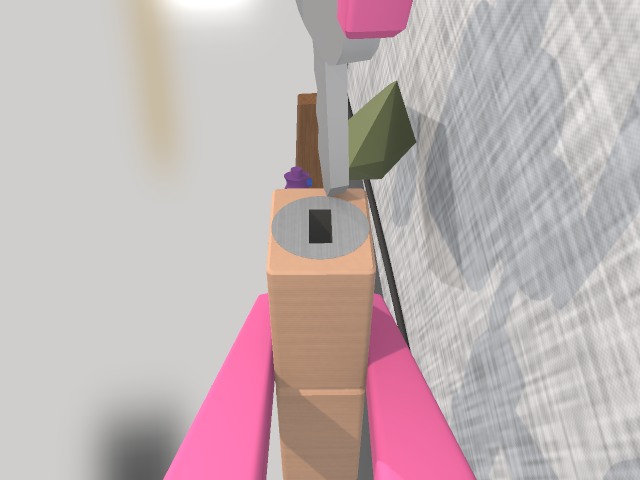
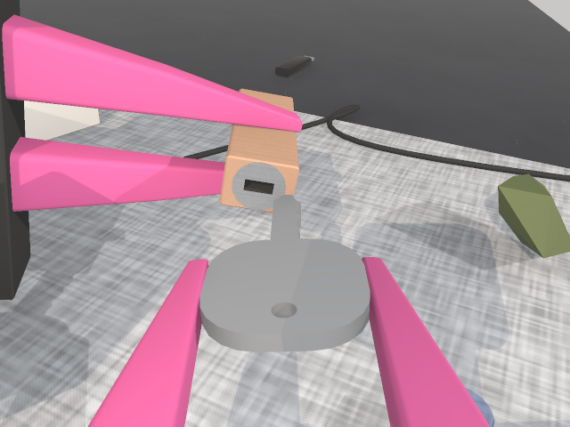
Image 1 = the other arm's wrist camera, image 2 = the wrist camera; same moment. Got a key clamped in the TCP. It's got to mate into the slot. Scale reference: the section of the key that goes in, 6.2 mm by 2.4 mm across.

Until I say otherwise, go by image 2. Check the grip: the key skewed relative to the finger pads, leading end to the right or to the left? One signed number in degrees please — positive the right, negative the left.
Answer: 1
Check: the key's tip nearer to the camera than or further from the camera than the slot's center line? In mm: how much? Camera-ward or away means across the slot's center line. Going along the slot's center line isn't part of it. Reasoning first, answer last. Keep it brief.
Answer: Image 2: leading end at (287, 199), slot at (258, 186)
Image 1: leading end at (334, 190), slot at (320, 225)
Let g be the gap along the axis, d the offset away from image 2's camera, and s the offset to the right in image 2
s ≈ 6.6 mm
In image 2 it looks 2.5 mm out along the axis: 0.46 g + 0.89 d - 0.05 s = 2.5
In image 1 it looks 4.7 mm out along the axis: 0.77 g + 0.12 d + 0.63 s = 4.7
Solving: g = 0.2 mm, d = 3.1 mm
Answer: further, 3.1 mm
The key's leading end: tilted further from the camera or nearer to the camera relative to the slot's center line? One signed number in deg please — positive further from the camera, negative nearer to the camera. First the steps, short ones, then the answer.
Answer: Leading end at (287, 199)
30 mm back along its center line: (285, 271)
If it were straight, that would be at (291, 279)
The difference has a component of 7.5 px nearer to the camera
At about 4.48 px/mm, that's 7.5 / 4.48 = 1.7 mm
Its rear end leans asin(1.7 / 30) = 3° that way, so its leading end points further from the camera
Answer: 3
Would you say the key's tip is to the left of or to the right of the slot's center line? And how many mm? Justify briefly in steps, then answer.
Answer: Leading end at (287, 199), slot at (258, 186)
Gap along the axis ≈ 0.2 mm
Pushed straight in, it lands at (287, 199)
Its miss has a component of 29.0 px to the right
Scale that way ≈ 4.39 px/mm
Offset = 29.0 / 4.39 = 6.6 mm
Answer: right, 6.6 mm
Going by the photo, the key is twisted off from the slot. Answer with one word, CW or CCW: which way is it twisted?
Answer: CCW
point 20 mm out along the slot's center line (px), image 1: (320, 76)
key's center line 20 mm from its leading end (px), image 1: (328, 48)
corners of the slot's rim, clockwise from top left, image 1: (308, 209), (331, 209), (332, 243), (308, 243)
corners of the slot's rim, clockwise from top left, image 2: (245, 179), (274, 183), (272, 194), (243, 190)
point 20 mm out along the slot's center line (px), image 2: (256, 234)
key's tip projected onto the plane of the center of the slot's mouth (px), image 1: (334, 192)
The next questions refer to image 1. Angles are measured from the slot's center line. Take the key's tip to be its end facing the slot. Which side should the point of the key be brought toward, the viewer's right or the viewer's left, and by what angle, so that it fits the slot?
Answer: The viewer's left, 3°
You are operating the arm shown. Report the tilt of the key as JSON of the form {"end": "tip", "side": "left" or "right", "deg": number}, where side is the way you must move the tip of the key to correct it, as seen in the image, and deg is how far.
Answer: {"end": "tip", "side": "left", "deg": 3}
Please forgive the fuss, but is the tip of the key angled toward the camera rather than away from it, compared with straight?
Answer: No
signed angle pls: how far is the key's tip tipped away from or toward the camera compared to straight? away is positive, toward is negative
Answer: +3°
